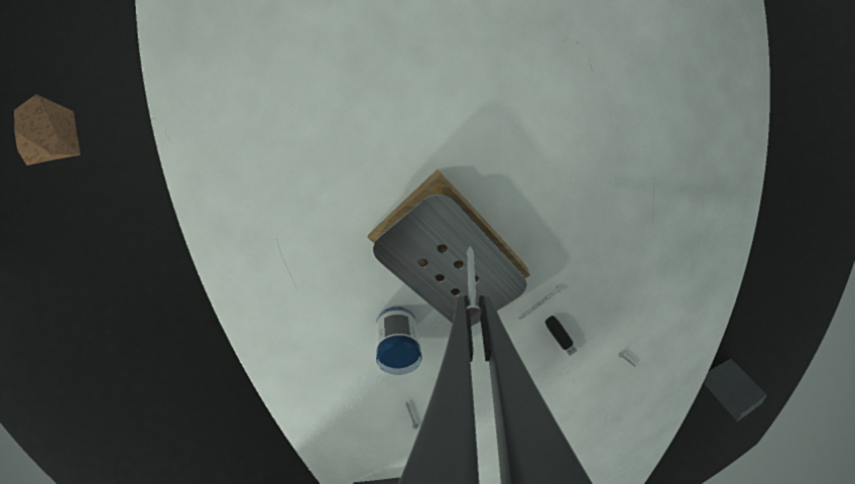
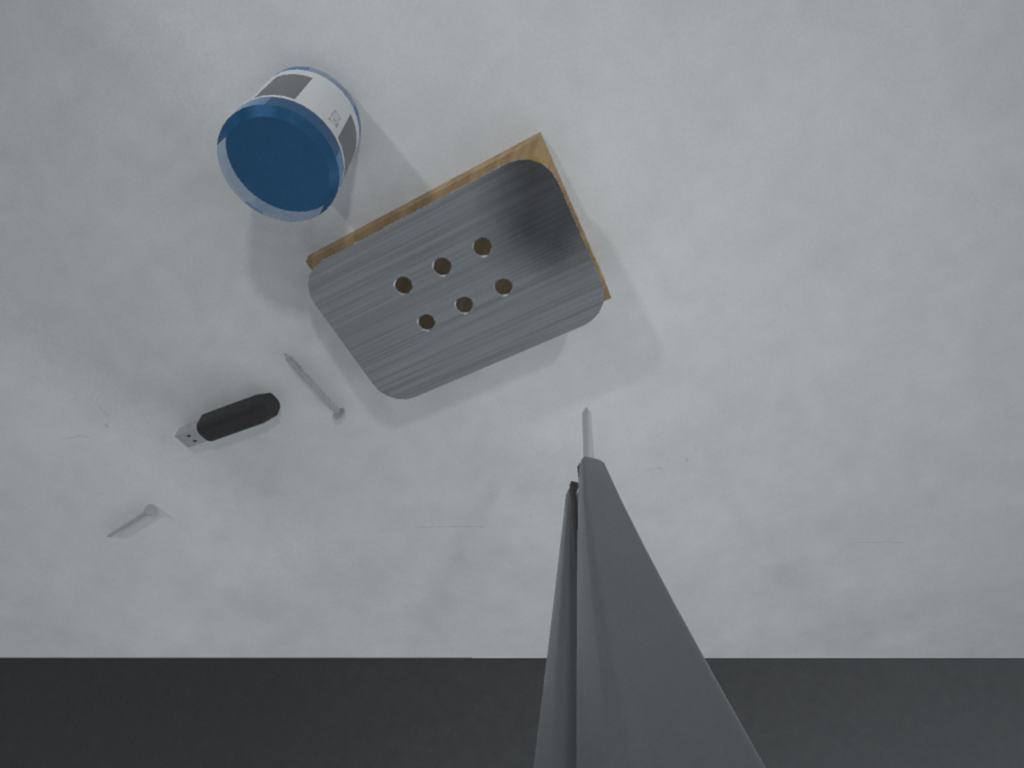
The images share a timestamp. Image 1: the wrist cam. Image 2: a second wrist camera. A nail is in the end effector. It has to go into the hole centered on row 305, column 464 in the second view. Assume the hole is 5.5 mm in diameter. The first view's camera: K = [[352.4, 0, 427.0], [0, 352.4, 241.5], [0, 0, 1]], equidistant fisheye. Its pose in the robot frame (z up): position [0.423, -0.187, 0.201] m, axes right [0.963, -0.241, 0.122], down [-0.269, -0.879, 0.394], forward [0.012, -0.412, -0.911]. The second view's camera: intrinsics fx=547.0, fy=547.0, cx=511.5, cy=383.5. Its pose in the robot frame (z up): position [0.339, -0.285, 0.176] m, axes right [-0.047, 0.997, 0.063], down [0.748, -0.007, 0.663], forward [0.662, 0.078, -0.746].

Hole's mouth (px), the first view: [458, 265]
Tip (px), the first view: [469, 246]
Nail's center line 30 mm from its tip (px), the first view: [472, 296]
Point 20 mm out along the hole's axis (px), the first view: [460, 286]
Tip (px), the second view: [586, 407]
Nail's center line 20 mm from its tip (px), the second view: [588, 448]
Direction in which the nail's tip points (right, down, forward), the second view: [0.10, -0.46, 0.88]
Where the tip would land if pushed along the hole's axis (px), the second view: [575, 338]
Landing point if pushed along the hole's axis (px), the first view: [463, 203]
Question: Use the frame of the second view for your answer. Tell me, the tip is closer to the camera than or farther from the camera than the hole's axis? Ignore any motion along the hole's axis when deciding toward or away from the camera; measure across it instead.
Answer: Farther
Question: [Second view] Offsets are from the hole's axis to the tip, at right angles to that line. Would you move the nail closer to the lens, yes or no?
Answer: Yes
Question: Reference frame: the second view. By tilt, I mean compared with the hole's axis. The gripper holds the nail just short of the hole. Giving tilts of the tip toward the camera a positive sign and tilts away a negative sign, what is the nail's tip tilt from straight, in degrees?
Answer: -3°
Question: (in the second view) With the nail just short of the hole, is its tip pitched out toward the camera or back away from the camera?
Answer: Back away from the camera
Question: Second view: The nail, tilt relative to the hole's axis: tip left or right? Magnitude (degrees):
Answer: Right, 4 degrees
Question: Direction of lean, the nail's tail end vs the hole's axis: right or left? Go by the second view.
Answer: Left
